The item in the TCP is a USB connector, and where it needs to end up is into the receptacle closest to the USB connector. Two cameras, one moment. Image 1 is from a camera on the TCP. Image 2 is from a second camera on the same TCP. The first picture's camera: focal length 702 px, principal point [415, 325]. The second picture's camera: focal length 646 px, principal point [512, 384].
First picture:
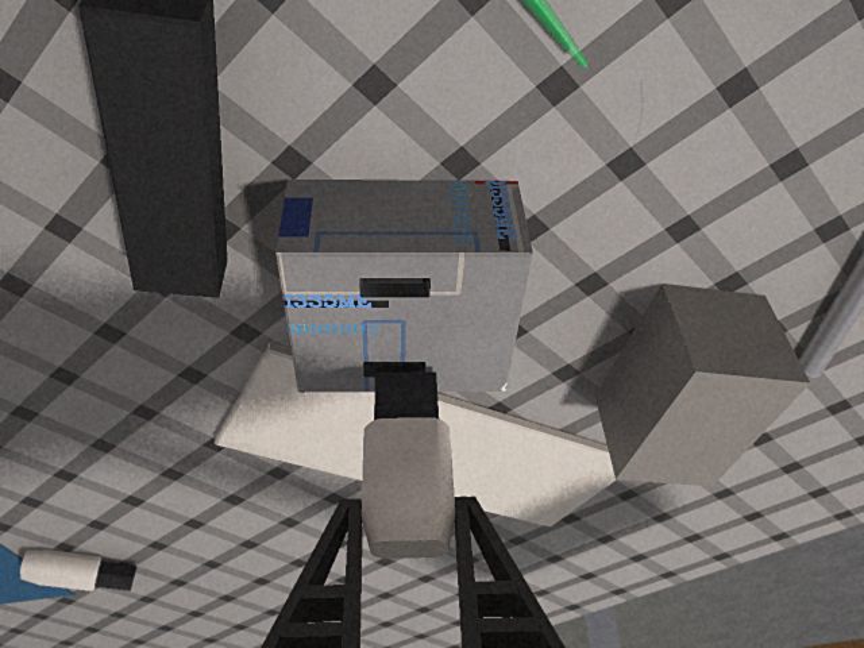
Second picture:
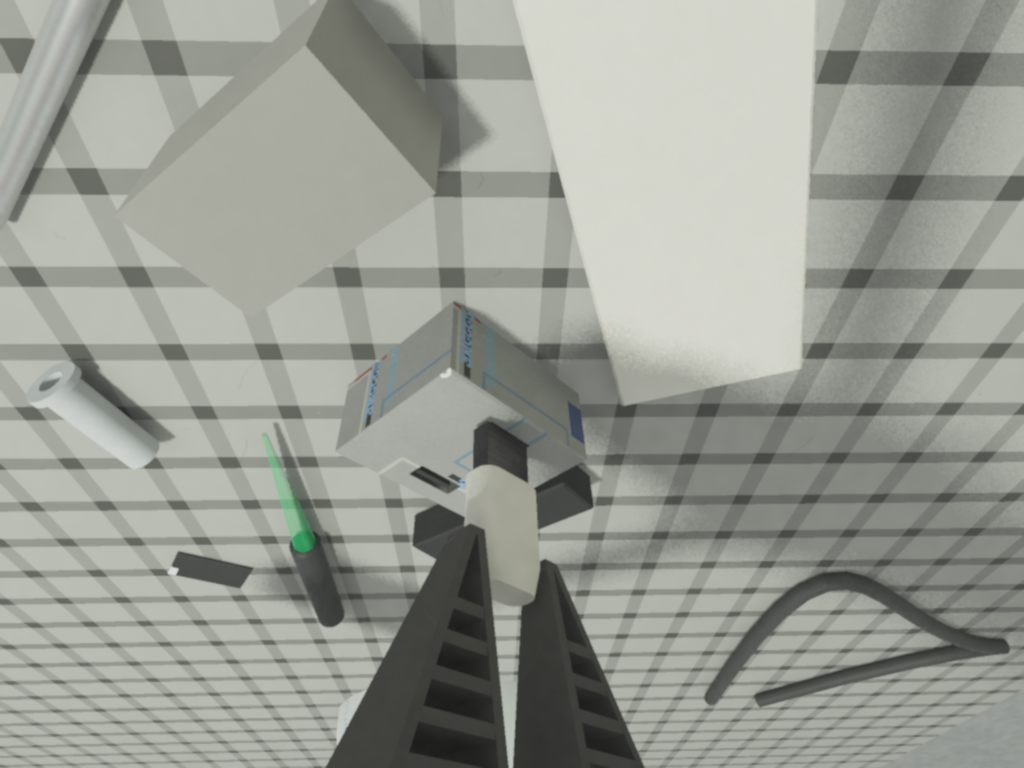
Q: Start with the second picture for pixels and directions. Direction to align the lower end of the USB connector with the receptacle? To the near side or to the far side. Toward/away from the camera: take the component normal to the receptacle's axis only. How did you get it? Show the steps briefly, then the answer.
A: The second picture: tip at [500, 436], receptacle at [503, 438]
The first picture: tip at [405, 378], receptacle at [394, 369]
Let g be the gap along the axis, d the offset away from the second picture's camera, and s the offset to the right in the second picture
s ≈ -0.6 mm
In the second picture it looks -0.4 mm out along the axis: 0.79 g + 0.61 d = -0.4
In the first picture it looks 1.8 mm out along the axis: 0.78 g - 0.44 d + 0.45 s = 1.8
Solving: g = 1.3 mm, d = -2.4 mm
Final answer: Far side
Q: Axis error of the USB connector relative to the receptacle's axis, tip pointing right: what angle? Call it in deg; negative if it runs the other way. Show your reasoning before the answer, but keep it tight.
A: Tip at [500, 436]
30 mm back along its center line: [502, 565]
If it were straight, that would be at [502, 565]
The difference has a component of 0.0 px left
At about 5.44 px/mm, that's 0.0 / 5.44 = 0.0 mm
Its tail end leans asin(0.0 / 30) = 0° that way
Final answer: 0
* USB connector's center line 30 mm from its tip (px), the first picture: [408, 519]
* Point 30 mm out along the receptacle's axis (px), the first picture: [395, 508]
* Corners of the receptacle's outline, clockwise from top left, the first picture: [362, 361], [426, 361], [425, 377], [363, 377]
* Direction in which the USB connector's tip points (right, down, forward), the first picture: [-0.03, -0.73, 0.68]
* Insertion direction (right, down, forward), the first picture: [-0.03, -0.73, 0.68]
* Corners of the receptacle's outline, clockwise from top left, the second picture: [475, 431], [491, 421], [530, 445], [514, 455]
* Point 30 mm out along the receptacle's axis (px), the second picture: [506, 565]
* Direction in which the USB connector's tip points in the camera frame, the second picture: [-0.03, -0.73, 0.68]
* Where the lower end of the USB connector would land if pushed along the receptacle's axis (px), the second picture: [500, 431]
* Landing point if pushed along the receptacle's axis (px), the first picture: [405, 373]
